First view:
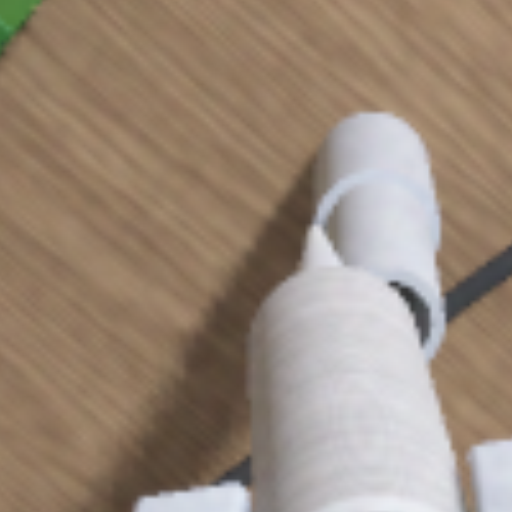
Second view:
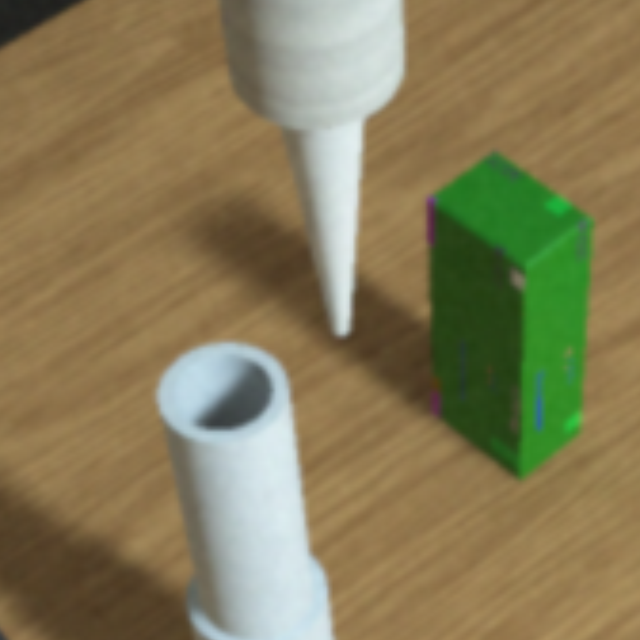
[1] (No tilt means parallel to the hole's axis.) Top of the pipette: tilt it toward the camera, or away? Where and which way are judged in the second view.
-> Away
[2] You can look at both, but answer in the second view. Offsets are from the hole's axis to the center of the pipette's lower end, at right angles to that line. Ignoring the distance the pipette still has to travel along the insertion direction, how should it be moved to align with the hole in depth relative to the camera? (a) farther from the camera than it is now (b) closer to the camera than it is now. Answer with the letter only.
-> b
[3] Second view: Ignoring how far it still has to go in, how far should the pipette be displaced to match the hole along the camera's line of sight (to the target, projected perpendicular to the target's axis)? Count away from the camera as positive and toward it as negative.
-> -6.6 mm
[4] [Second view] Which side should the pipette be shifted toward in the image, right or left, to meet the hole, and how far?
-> Left, 16.2 mm
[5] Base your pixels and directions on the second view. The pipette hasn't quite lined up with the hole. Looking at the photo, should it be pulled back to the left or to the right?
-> It should be pulled back to the left.
